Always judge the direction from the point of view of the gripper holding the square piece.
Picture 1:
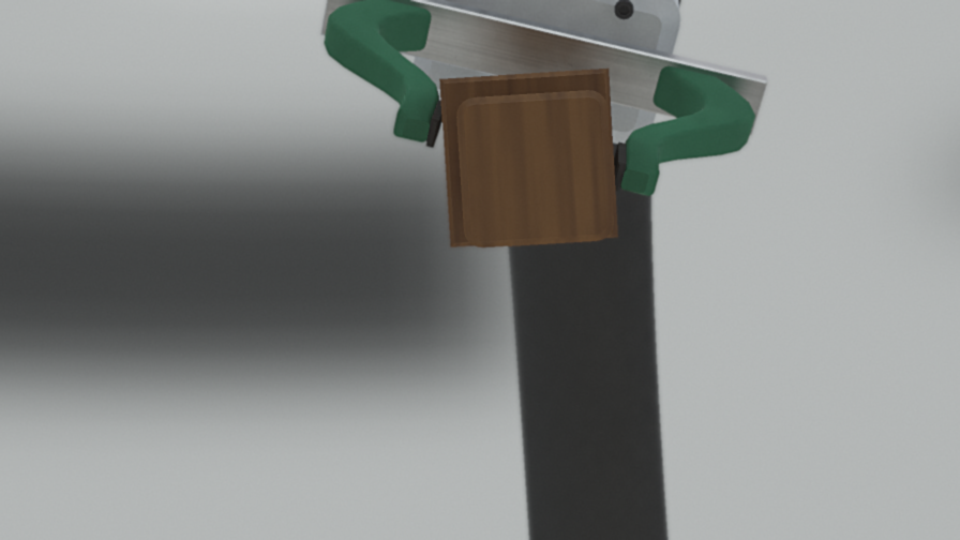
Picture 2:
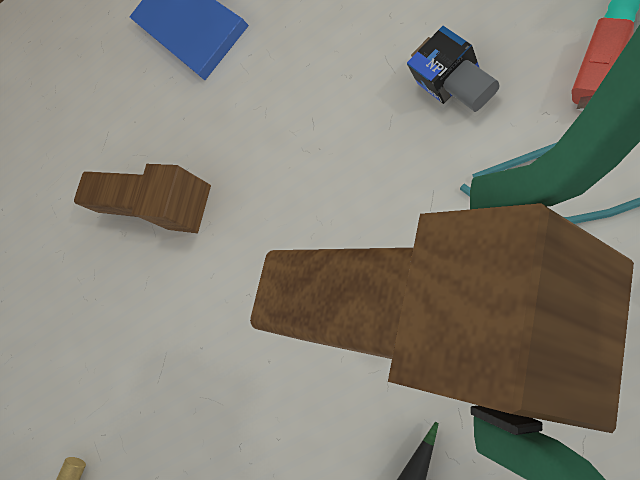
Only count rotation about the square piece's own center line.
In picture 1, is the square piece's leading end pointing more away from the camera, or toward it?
toward
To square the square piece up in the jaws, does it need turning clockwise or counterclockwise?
counterclockwise
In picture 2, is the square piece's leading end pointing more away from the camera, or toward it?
away
